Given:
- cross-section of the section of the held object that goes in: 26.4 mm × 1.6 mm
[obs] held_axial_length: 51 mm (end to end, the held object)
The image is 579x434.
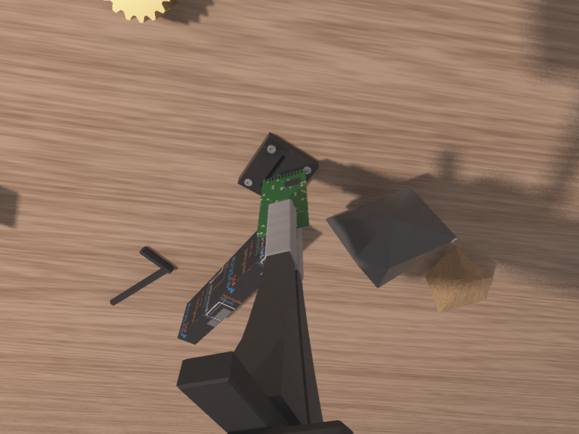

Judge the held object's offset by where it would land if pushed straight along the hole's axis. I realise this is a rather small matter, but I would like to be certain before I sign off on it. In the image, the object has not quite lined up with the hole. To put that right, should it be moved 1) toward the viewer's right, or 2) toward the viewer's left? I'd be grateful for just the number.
2
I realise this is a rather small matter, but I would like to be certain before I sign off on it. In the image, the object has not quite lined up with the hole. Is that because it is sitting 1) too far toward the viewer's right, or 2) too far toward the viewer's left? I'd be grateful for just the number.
1
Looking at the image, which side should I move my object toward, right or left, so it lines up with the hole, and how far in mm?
Left, 7.1 mm
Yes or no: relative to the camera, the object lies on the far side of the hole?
No
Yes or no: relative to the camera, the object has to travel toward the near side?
No
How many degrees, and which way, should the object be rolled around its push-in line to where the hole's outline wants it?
39° counterclockwise.
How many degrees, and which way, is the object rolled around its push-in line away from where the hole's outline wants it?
39° clockwise.
